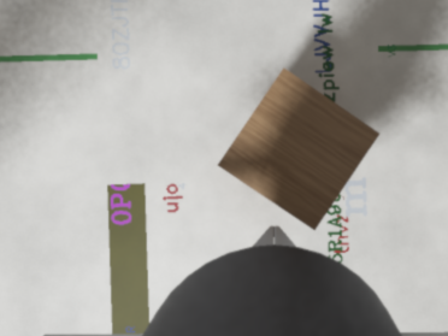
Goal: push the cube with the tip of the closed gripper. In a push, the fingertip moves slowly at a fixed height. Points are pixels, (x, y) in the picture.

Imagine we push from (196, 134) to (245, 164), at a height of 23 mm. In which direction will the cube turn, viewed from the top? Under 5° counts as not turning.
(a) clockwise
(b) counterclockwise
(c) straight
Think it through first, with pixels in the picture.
In the picture, it goes mostly right.
The center of mass is at (295, 142).
The push's line passes below the center of mass.
Pushing right, below the center of mass, turns it counterclockwise.
Answer: b
